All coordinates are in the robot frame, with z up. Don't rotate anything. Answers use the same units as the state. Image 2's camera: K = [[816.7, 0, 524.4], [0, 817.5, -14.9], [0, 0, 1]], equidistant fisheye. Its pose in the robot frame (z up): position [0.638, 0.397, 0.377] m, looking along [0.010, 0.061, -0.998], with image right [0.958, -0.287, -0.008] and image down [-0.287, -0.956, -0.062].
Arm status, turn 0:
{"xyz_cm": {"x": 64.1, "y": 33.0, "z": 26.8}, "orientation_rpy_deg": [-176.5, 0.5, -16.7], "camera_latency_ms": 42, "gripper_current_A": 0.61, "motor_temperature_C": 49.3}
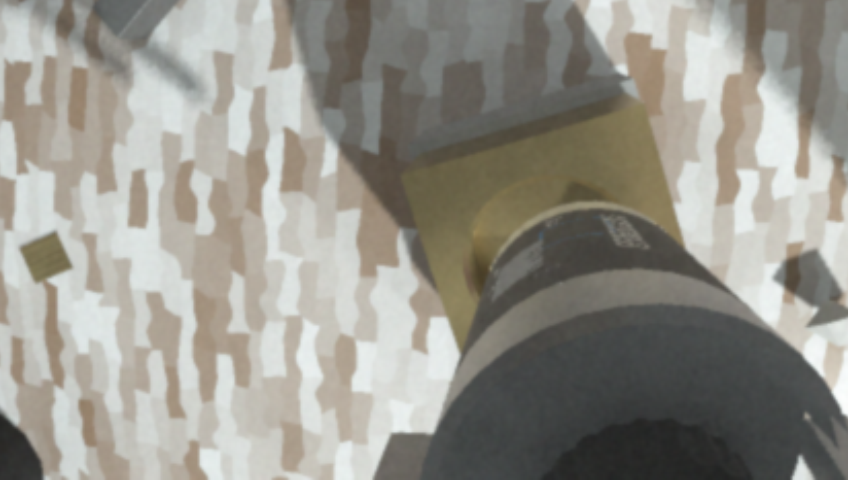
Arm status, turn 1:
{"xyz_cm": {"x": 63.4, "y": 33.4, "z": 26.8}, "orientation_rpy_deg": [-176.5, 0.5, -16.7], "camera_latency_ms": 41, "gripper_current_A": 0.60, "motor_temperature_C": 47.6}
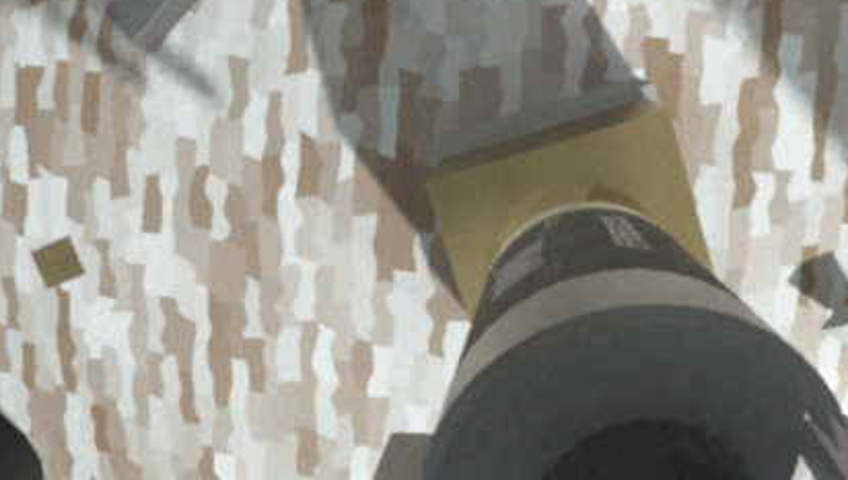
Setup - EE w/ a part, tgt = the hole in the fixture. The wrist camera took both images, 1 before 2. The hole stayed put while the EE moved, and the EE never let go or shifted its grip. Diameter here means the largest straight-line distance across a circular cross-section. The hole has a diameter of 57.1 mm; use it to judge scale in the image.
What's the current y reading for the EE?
33.4
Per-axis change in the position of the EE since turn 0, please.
{"x": -0.7, "y": 0.4, "z": 0.0}
